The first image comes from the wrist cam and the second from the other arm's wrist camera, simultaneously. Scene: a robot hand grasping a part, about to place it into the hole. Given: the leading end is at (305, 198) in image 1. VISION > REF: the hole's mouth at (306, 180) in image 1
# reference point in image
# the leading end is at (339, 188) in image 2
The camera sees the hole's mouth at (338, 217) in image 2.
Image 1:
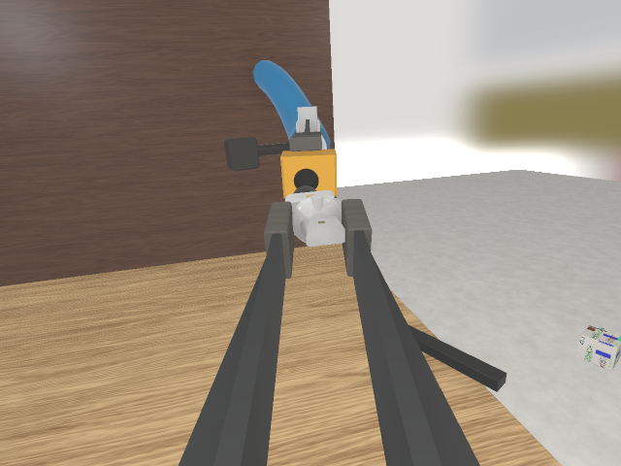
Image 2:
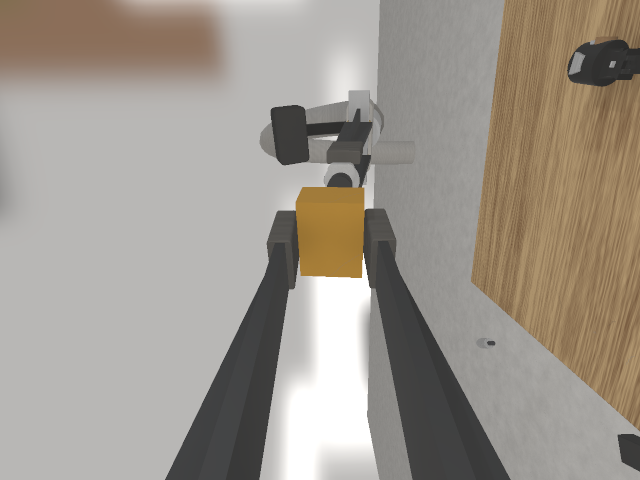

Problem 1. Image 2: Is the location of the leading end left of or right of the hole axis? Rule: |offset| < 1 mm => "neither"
left
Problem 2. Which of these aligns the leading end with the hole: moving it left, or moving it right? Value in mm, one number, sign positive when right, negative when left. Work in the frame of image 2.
2
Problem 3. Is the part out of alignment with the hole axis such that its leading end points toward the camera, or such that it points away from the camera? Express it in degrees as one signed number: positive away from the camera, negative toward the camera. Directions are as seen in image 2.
-11
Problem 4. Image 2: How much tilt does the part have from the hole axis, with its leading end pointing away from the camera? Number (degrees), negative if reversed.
-11
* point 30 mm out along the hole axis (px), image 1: (305, 195)
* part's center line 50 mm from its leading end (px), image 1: (324, 234)
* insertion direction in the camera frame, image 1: [0.00, -0.43, 0.90]
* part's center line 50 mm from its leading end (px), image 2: (342, 177)
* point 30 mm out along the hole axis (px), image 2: (341, 195)
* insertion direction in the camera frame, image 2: [-0.11, 0.48, -0.87]
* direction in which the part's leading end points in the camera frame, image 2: [-0.11, 0.31, -0.94]
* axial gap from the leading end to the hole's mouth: 42 mm
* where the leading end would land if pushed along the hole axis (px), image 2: (334, 217)
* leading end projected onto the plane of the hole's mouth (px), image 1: (306, 178)
